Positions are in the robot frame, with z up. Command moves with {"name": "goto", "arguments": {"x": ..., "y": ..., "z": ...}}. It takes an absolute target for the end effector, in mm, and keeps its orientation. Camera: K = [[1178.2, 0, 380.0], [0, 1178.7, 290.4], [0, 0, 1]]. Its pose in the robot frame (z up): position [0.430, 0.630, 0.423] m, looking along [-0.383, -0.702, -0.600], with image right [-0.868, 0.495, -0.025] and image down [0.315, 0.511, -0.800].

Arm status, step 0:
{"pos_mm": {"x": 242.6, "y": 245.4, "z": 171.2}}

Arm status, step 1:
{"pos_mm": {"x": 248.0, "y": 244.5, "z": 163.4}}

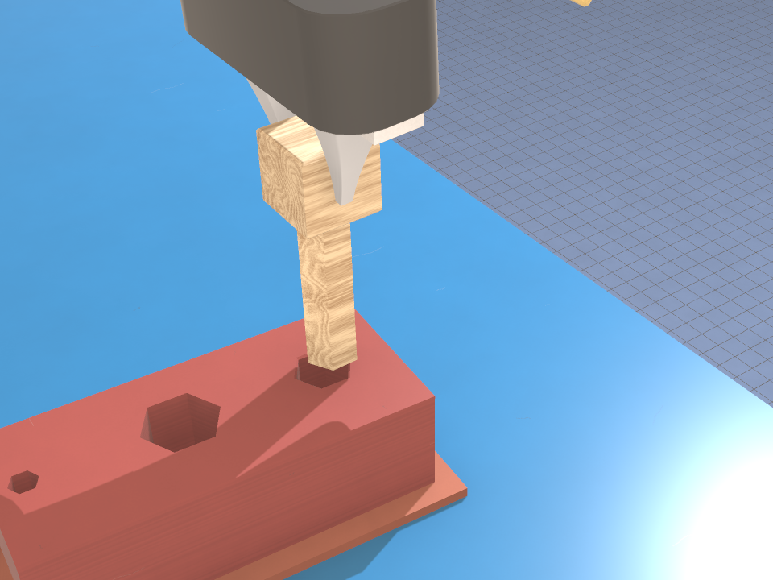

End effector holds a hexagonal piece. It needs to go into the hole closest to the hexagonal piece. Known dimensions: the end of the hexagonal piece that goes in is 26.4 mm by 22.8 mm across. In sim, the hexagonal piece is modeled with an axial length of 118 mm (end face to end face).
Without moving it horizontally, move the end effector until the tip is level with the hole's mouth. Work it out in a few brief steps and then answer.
Now at {"x": 248.0, "y": 244.5, "z": 163.4}
Move by {"x": 0.0, "y": 0.0, "z": -6.3}
x: 248.0 + 0.0 = 248.0
y: 244.5 + 0.0 = 244.5
z: 163.4 - 6.3 = 157.1
Final answer: {"name": "goto", "arguments": {"x": 248.0, "y": 244.5, "z": 157.1}}

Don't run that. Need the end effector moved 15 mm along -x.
{"name": "goto", "arguments": {"x": 233.0, "y": 244.5, "z": 163.4}}
